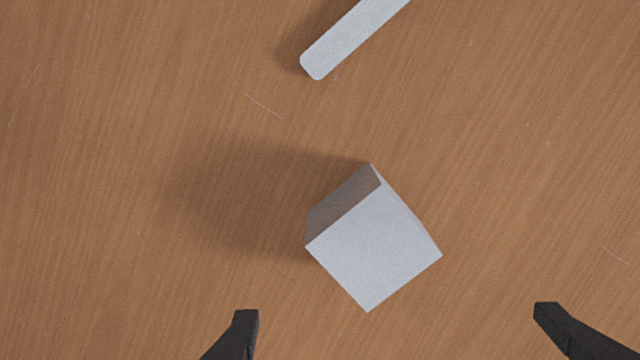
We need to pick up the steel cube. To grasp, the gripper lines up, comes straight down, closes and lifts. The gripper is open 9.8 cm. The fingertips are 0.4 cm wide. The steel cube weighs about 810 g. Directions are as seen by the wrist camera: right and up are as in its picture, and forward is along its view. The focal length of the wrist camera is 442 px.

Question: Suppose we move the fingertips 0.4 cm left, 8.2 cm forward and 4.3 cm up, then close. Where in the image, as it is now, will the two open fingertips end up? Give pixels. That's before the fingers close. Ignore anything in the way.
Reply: (272, 190) and (452, 186)

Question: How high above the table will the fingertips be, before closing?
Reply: 1.2 cm

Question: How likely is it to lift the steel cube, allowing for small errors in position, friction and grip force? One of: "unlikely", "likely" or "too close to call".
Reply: unlikely

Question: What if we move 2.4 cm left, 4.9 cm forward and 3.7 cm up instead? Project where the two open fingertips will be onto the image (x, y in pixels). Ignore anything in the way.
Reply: (223, 204) and (432, 200)

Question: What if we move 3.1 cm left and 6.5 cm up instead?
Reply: (172, 134) and (446, 129)
